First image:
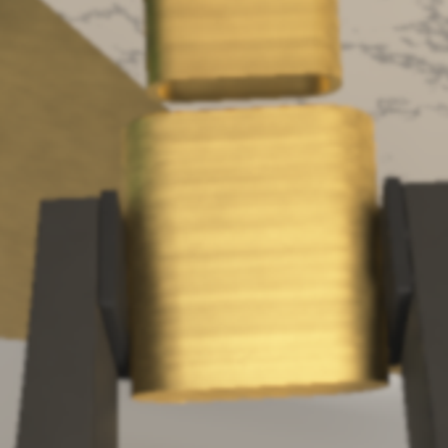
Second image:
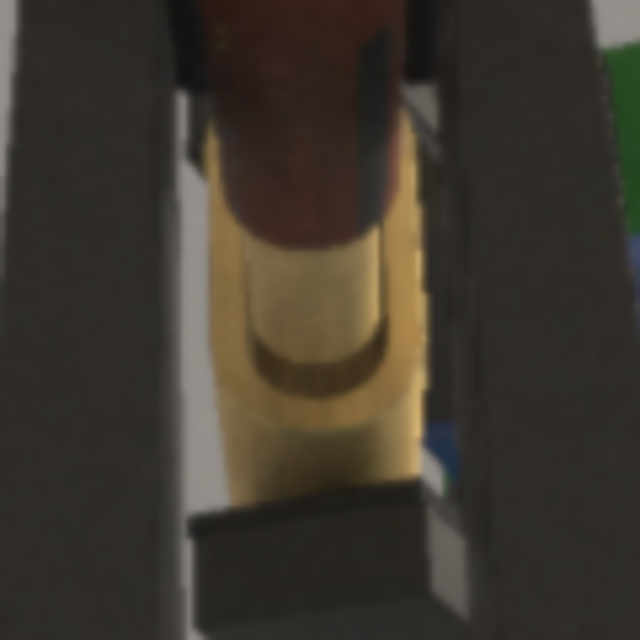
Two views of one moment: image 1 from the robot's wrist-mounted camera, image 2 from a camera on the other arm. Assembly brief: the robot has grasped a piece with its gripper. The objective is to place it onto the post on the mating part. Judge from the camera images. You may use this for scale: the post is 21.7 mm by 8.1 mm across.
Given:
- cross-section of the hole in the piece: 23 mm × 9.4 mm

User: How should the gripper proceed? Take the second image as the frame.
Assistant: It's lined up and straight, so guide it straight on.

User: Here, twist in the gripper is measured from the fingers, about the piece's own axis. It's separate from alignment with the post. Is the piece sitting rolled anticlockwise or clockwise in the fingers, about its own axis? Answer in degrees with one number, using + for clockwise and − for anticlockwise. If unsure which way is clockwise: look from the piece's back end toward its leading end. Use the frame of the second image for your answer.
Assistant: 0

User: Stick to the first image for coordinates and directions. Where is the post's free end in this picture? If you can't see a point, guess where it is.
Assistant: [244, 88]

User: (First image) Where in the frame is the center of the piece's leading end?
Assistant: [247, 127]

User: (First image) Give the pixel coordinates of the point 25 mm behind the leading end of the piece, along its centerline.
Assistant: [258, 352]

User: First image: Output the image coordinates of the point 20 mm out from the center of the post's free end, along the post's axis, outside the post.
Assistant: [253, 266]

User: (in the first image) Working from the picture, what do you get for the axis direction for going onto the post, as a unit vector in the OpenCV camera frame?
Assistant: [-0.05, -0.99, 0.12]

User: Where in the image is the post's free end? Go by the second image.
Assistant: [311, 209]

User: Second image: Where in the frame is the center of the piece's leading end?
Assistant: [313, 239]

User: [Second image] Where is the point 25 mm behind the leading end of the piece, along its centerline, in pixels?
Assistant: [318, 385]

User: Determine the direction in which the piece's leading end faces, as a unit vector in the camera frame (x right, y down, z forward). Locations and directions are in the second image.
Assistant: [-0.02, -0.49, -0.87]

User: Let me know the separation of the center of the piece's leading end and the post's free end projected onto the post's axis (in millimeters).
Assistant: 4.5 mm

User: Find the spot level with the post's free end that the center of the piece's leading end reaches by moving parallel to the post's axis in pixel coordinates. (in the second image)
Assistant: [312, 208]

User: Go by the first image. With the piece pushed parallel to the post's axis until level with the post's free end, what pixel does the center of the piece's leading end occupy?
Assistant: [245, 88]
